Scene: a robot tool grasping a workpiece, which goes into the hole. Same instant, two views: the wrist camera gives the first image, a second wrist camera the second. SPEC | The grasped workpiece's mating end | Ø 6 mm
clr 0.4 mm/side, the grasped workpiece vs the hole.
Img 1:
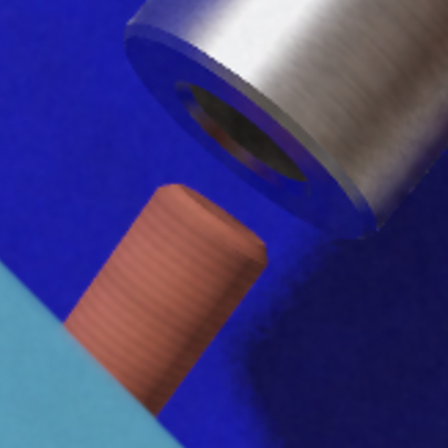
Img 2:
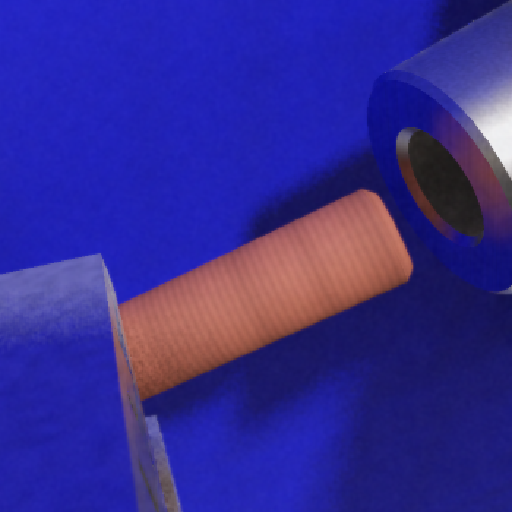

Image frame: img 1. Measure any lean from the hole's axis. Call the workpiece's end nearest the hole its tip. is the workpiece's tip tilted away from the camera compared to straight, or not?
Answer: no
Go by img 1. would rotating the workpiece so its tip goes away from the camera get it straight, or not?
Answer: yes
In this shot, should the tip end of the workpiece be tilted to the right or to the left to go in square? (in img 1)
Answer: It should be tilted to the right.
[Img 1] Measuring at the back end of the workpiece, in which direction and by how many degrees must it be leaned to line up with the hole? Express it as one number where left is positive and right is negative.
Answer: +4°
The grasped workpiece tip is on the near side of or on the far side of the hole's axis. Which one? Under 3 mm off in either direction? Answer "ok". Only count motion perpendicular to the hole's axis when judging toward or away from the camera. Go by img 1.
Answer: ok
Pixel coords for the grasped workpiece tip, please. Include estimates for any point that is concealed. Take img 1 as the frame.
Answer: x=221, y=214
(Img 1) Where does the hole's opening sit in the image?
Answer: x=242, y=139
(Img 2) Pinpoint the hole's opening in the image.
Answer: x=438, y=188
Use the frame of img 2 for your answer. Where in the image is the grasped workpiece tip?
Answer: x=393, y=230
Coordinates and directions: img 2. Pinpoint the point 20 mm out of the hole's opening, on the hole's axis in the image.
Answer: x=132, y=364
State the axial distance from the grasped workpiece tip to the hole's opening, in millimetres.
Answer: 3.0
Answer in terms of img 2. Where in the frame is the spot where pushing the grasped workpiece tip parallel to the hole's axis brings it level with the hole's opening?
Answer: x=438, y=205
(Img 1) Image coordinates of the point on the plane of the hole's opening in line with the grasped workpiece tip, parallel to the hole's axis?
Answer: x=265, y=162
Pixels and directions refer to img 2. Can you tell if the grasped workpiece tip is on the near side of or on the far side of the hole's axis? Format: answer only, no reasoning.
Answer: Far side
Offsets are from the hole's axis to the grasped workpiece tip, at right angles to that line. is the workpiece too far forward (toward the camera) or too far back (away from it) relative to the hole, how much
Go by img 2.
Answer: too far back, 1.2 mm
